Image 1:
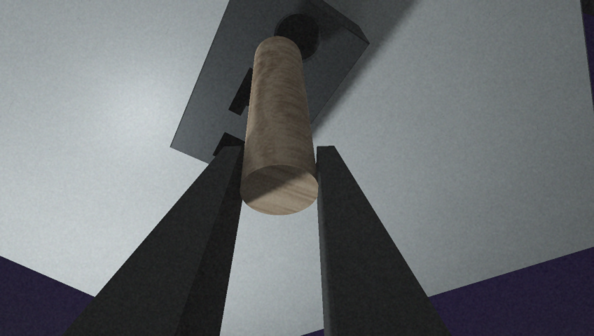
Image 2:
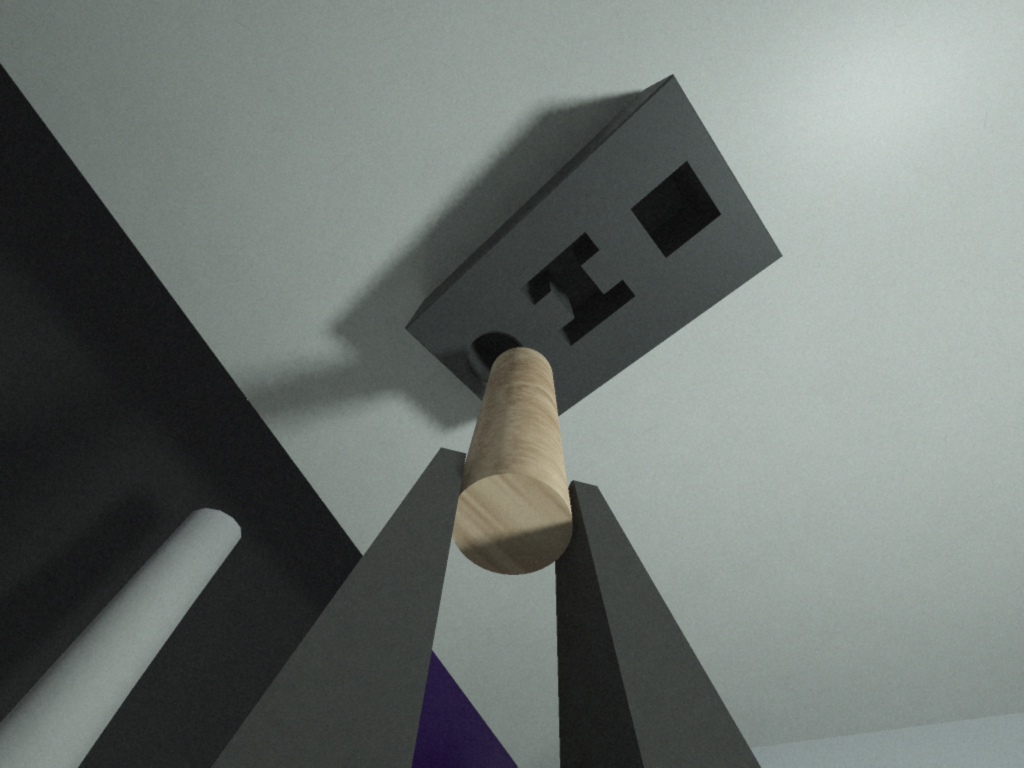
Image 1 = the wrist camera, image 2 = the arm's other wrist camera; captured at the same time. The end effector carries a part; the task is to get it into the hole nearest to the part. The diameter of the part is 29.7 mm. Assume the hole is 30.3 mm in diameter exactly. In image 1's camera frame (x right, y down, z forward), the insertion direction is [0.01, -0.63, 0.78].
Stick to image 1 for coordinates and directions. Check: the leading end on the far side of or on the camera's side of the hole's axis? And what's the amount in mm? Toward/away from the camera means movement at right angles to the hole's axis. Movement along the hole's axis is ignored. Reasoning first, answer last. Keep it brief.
Image 1: leading end at [278, 59], hole at [298, 38]
Image 2: leading end at [521, 377], hole at [495, 360]
Let g be the gap along the axis, d the offset away from image 1's camera, and s the offset to the right in image 1
s ≈ -12.0 mm
In image 1 it looks 12.4 mm out along the axis: 0.26 g + 0.96 d + 0.1 s = 12.4
In image 2 it looks 6.2 mm out along the axis: 0.43 g - 0.88 d - 0.23 s = 6.2
Solving: g = 23.8 mm, d = 7.7 mm
Answer: Far side, 7.7 mm

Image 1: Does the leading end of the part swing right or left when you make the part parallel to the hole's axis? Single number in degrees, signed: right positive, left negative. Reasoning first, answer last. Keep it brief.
Leading end at [278, 59]
50 mm back along its center line: [278, 104]
If it were straight, that would be at [272, 93]
The difference has a component of 6.7 px right
At about 1.97 px/mm, that's 6.7 / 1.97 = 3.4 mm
Its rear end leans asin(3.4 / 50) = 4° that way, so its leading end points left
Answer: +4

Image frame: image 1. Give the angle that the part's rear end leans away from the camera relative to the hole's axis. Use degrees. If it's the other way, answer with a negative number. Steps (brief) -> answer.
Leading end at [278, 59]
50 mm back along its center line: [278, 104]
If it were straight, that would be at [272, 93]
The difference has a component of 10.5 px away from the camera
At about 1.81 px/mm, that's 10.5 / 1.81 = 5.8 mm
Its rear end leans asin(5.8 / 50) = 7° that way, so its leading end points towards the camera
Answer: +7
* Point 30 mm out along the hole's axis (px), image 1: [298, 52]
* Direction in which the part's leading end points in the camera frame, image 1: [-0.05, -0.72, 0.69]
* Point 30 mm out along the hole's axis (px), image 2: [491, 387]
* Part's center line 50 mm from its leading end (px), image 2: [518, 422]
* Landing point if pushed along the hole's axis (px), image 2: [521, 356]
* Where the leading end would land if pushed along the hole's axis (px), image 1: [280, 48]

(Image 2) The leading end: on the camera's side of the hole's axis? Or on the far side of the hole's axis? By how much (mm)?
Camera's side, 3.4 mm

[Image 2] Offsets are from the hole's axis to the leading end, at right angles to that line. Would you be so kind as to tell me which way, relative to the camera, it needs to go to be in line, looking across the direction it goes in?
Away from the camera

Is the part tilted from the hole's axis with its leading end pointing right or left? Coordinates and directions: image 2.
Right

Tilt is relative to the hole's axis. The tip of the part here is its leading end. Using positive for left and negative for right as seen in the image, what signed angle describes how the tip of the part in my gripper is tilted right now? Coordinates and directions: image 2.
-2°
